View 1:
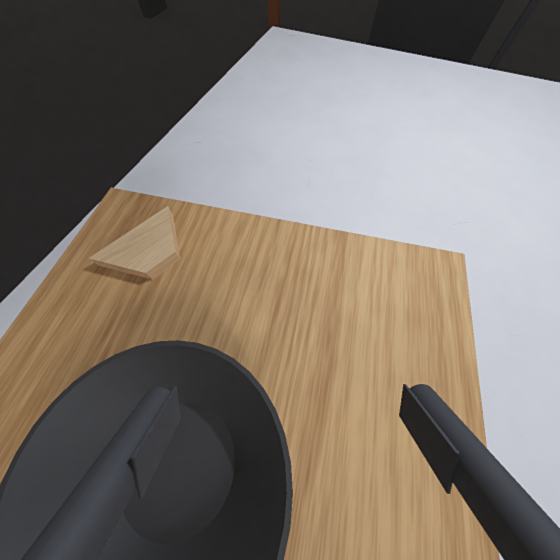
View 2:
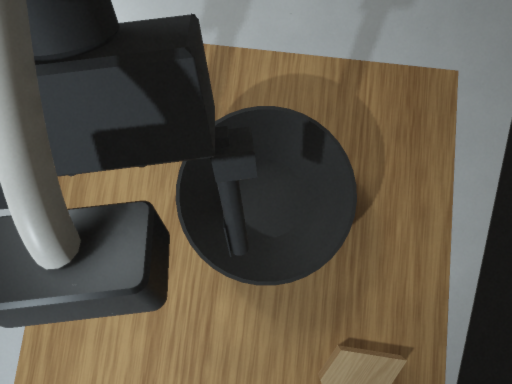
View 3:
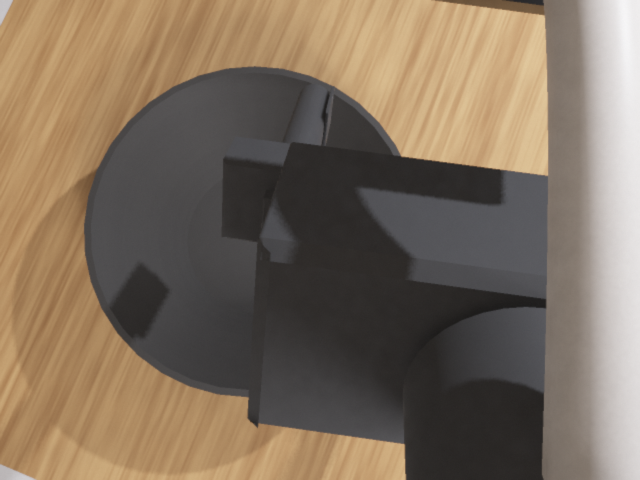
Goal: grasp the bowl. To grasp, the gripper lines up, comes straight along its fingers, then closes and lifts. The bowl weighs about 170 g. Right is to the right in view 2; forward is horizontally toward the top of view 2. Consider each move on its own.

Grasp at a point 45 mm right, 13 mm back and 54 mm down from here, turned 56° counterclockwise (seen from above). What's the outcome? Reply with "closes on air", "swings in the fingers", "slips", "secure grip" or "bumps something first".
closes on air

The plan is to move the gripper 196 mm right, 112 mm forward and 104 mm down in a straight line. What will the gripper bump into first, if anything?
The bowl

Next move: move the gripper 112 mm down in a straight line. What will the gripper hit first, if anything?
The bowl

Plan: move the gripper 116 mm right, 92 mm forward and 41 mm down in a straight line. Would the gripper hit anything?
No.
